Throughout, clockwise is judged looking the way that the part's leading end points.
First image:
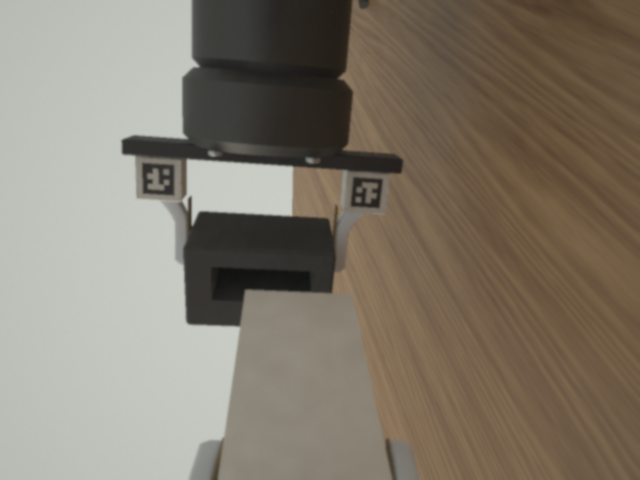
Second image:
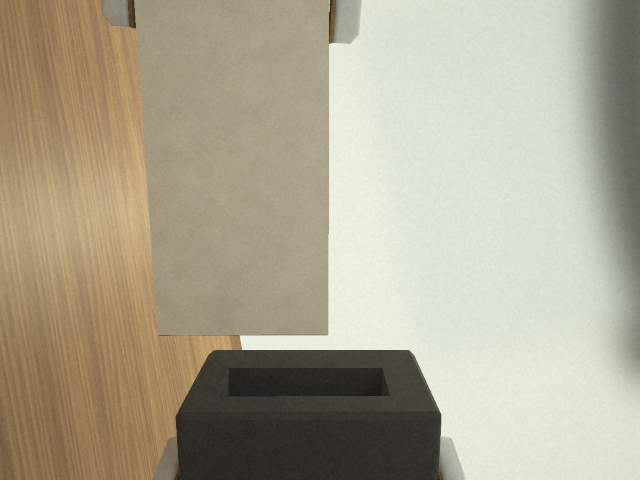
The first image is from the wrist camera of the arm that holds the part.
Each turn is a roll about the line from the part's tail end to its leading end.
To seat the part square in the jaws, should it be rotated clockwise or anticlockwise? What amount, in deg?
anticlockwise, 4.3°
